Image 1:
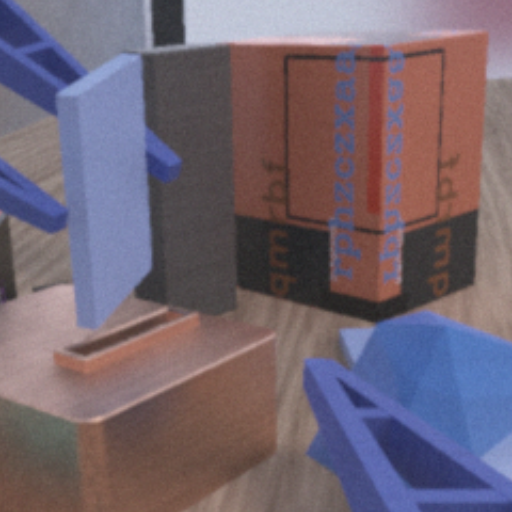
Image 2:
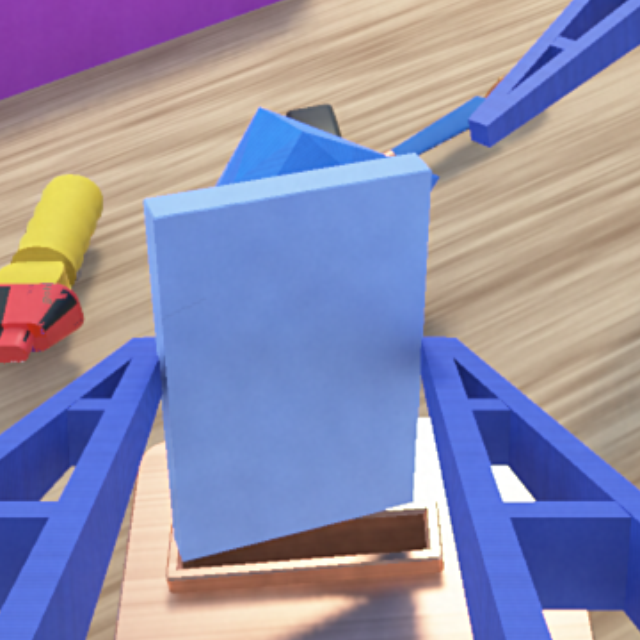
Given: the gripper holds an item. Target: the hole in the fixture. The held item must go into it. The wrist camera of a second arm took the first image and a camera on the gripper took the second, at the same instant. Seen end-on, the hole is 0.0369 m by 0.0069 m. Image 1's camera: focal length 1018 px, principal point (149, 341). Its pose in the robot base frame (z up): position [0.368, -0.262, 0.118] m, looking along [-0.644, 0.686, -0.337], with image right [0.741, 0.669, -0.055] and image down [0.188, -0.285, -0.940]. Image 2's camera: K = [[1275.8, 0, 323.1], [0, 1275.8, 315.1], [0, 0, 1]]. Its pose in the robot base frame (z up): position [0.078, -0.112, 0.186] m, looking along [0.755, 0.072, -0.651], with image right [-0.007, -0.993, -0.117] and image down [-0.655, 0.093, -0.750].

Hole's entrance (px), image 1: (128, 330)
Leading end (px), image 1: (116, 296)
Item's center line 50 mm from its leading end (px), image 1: (102, 96)
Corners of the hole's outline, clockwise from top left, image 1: (65, 349), (167, 308), (187, 312), (85, 354)
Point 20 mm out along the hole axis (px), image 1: (123, 252)
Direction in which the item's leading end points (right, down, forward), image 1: [0.05, 0.87, 0.49]
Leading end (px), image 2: (295, 521)
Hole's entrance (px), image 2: (303, 538)
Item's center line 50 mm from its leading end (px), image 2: (290, 221)
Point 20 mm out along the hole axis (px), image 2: (284, 448)
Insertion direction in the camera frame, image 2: [0.12, 0.75, 0.65]
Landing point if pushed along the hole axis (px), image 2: (303, 556)
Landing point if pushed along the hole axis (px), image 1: (118, 327)
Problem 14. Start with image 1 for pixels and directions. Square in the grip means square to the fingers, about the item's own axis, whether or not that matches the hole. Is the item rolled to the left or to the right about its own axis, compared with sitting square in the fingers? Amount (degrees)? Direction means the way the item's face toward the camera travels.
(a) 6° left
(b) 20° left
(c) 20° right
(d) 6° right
c
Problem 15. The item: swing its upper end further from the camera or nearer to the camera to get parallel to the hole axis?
Further
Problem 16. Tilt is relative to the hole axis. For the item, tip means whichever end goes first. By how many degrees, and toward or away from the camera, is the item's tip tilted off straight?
9 degrees, away from the camera.
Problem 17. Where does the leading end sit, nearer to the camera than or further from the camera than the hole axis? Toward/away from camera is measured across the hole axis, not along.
Further
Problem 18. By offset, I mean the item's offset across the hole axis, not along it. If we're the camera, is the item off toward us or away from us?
away from us
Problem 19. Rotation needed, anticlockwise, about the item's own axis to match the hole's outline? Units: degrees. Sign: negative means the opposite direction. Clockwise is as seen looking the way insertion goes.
-20
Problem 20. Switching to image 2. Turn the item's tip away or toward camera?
away
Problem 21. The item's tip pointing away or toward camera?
toward
